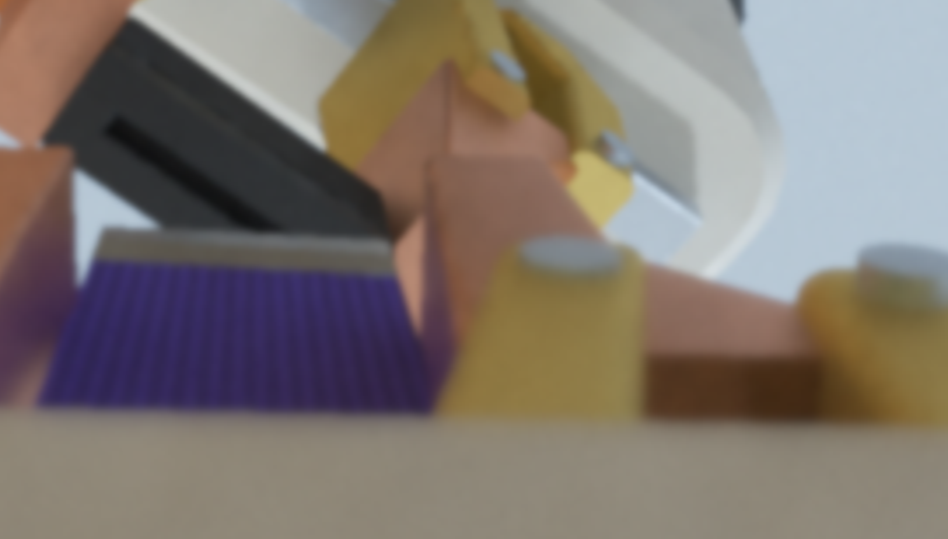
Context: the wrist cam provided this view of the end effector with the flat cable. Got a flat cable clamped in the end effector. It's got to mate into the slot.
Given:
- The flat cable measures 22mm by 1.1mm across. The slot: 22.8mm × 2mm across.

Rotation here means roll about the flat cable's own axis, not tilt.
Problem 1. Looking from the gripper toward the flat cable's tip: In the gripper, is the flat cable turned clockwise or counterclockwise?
Clockwise
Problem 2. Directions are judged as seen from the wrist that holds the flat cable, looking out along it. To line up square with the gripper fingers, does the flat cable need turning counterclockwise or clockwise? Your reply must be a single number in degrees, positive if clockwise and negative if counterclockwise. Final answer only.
-3
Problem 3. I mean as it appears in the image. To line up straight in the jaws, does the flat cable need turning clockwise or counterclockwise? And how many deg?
Counterclockwise, 3 degrees
